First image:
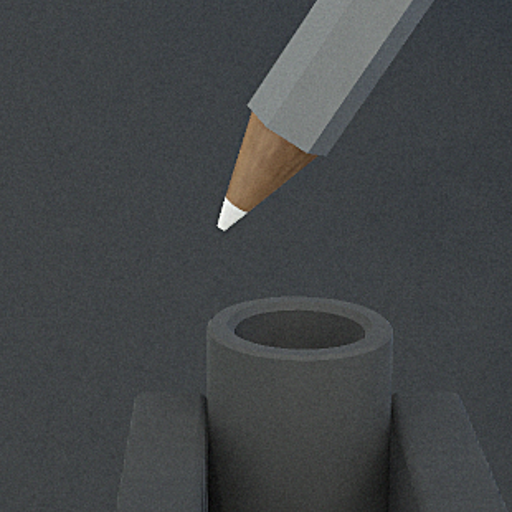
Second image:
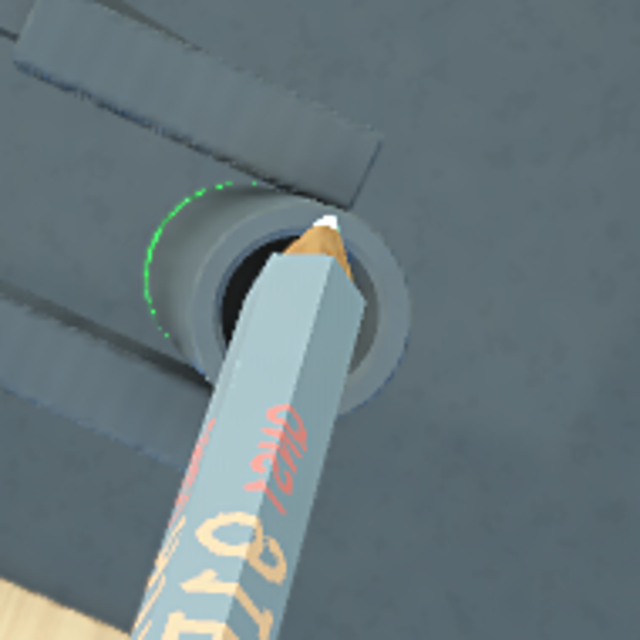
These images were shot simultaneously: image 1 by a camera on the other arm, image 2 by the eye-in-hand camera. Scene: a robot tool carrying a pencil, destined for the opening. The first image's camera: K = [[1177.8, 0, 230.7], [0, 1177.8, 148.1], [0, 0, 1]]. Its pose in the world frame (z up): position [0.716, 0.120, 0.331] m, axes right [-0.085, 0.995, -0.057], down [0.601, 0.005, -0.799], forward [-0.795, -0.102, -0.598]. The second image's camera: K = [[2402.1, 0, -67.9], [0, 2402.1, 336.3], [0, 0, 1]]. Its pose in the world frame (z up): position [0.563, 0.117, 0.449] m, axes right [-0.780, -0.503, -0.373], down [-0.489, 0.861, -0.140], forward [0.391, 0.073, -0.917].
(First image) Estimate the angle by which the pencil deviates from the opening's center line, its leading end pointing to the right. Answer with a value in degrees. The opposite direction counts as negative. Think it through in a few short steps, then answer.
Leading end at (221, 227)
20 mm back along its center line: (326, 71)
If it were straight, that would be at (221, 38)
The difference has a component of 105.6 px to the right
At about 9.76 px/mm, that's 105.6 / 9.76 = 10.8 mm
Its back end leans asin(10.8 / 20) = 33° that way, so its leading end points to the left
Answer: -33

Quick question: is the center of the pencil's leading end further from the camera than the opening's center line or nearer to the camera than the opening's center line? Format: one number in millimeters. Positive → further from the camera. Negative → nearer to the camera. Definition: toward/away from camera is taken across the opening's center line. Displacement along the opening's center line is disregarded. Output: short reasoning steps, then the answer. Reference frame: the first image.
Leading end at (221, 227), opening at (299, 323)
Gap along the axis ≈ 11.9 mm
Pushed straight in, it lands at (221, 334)
Its miss has a component of 11.5 px nearer to the camera
Scale that way ≈ 3.06 px/mm
Offset = 11.5 / 3.06 = 3.8 mm
Answer: -3.8

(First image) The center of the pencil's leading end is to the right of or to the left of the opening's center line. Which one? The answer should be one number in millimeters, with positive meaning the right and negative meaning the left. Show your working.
Leading end at (221, 227), opening at (299, 323)
Gap along the axis ≈ 11.9 mm
Pushed straight in, it lands at (221, 334)
Its miss has a component of 78.4 px to the left
Scale that way ≈ 9.15 px/mm
Offset = 78.4 / 9.15 = 8.6 mm
Answer: -8.6

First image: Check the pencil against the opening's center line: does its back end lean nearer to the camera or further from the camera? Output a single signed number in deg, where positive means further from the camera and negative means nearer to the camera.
-4
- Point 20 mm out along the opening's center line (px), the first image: (302, 146)
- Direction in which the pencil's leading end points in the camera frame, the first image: [-0.54, 0.81, 0.22]
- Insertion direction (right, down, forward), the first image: [0.00, 0.98, 0.18]
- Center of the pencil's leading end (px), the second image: (329, 220)
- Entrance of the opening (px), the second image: (301, 315)
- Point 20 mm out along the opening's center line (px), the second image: (339, 338)
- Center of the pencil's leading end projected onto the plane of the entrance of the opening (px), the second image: (307, 212)

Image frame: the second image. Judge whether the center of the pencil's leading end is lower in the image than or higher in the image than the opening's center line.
Higher
